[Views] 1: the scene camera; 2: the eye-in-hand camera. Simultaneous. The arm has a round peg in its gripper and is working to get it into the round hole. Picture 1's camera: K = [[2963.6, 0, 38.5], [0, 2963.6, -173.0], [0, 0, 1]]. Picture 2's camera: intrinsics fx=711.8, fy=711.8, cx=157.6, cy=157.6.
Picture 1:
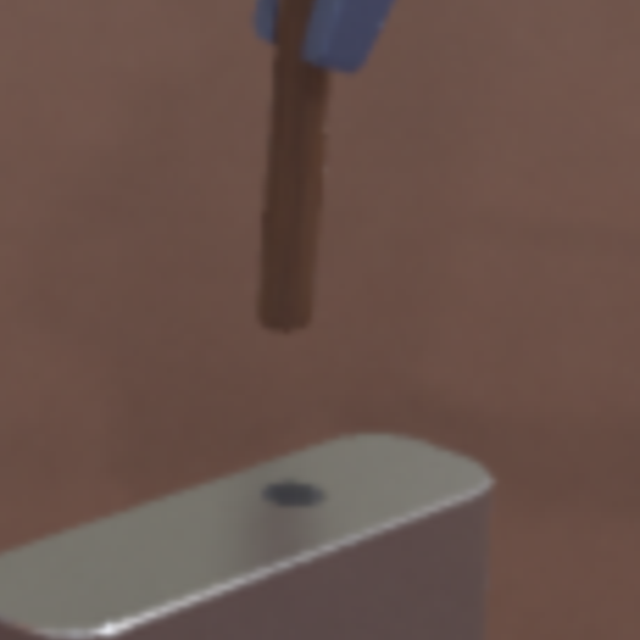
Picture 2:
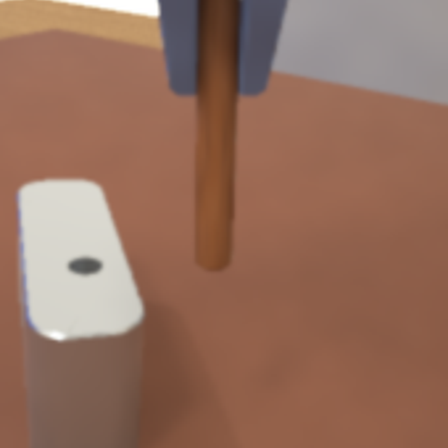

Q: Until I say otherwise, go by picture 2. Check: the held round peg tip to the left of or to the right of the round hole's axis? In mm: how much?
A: right, 25.6 mm
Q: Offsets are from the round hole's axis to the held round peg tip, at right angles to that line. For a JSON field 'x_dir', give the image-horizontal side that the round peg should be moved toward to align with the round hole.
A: left
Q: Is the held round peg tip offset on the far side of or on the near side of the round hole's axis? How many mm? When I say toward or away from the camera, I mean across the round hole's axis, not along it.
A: near side, 15.8 mm
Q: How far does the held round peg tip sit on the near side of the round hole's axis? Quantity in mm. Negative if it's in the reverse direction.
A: 15.8
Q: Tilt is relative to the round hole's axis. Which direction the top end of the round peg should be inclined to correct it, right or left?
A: It should be inclined to the right.
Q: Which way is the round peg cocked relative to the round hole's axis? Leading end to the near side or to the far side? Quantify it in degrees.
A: far side, 1°
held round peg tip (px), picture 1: (283, 325)
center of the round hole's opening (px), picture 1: (293, 494)
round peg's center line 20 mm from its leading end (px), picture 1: (294, 172)
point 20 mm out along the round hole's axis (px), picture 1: (297, 327)
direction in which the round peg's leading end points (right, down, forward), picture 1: [-0.06, 0.98, 0.19]
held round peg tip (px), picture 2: (213, 265)
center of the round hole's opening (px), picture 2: (85, 265)
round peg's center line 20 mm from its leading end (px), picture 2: (215, 167)
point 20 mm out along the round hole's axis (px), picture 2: (86, 179)
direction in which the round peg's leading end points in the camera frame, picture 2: [0.01, 0.93, 0.38]
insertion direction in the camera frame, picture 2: [-0.04, 0.93, 0.36]
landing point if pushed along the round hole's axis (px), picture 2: (209, 311)
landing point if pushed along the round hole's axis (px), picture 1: (281, 404)
